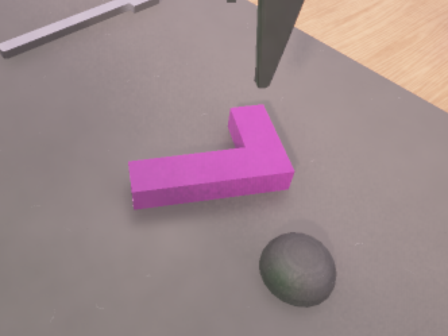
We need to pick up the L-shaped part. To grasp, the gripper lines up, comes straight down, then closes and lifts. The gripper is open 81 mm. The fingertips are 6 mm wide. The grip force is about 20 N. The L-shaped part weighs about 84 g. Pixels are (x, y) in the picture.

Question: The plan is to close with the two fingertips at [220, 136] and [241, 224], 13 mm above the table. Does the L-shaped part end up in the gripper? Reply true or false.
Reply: true
